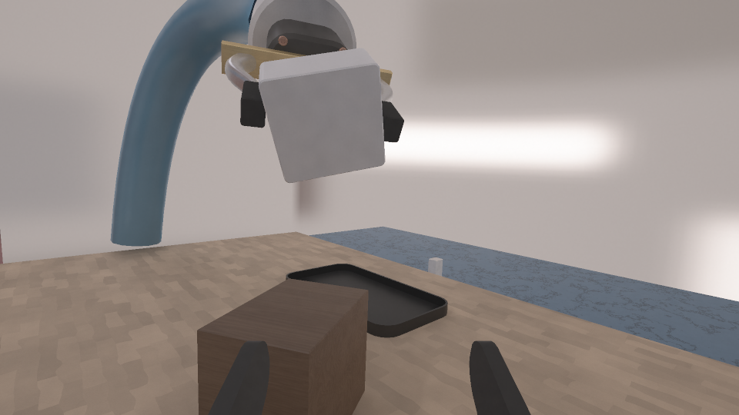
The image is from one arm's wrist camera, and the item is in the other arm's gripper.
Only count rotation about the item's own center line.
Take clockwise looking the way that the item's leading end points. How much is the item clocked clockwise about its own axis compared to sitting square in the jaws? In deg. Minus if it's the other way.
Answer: 18
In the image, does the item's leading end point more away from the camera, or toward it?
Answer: toward
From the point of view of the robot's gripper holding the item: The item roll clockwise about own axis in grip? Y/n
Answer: yes
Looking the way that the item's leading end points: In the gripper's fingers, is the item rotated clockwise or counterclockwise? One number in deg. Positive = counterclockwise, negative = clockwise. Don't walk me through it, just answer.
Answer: -18
